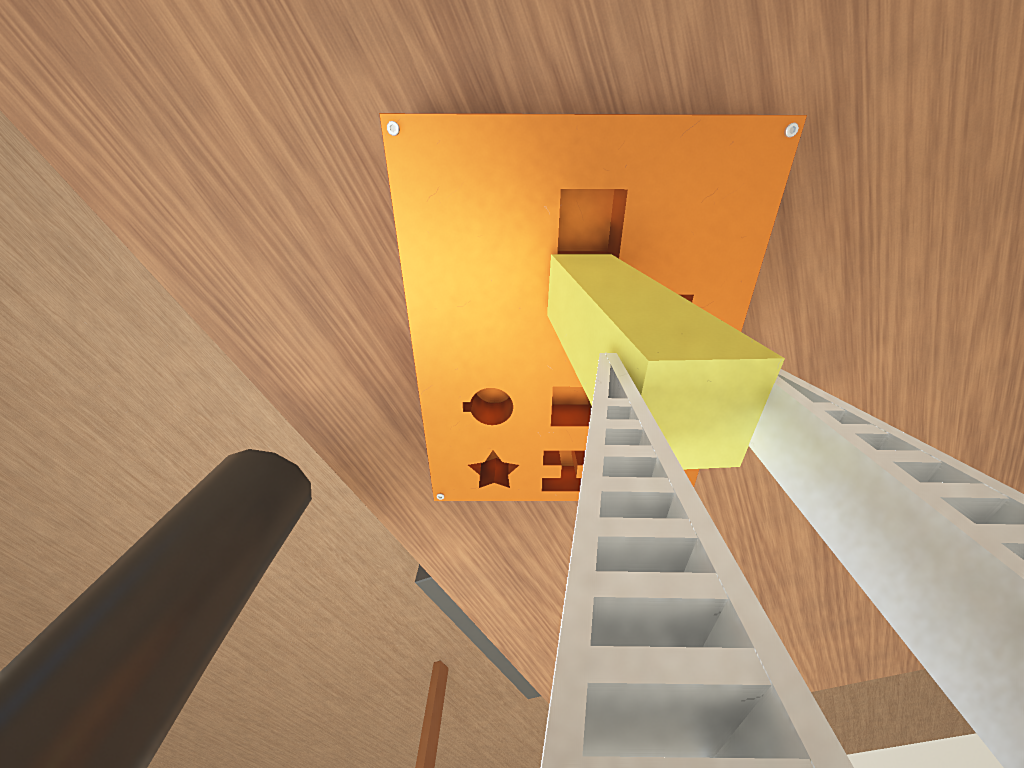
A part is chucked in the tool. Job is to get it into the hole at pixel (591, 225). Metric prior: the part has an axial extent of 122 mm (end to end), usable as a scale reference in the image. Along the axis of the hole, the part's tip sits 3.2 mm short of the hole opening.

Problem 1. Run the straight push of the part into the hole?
No. Swing the part's back end 5° left, pivoting on its tip. Move the part 4.3 mm right and 27.9 mm toward the top of the picture. Then guide it straight in.
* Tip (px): (578, 285)
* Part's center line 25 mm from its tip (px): (591, 299)
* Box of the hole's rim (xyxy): [557, 189, 627, 259]
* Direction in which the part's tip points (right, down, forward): [-0.09, -0.50, 0.86]
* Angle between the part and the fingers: 5°
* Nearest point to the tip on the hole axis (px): (592, 226)
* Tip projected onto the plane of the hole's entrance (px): (577, 284)
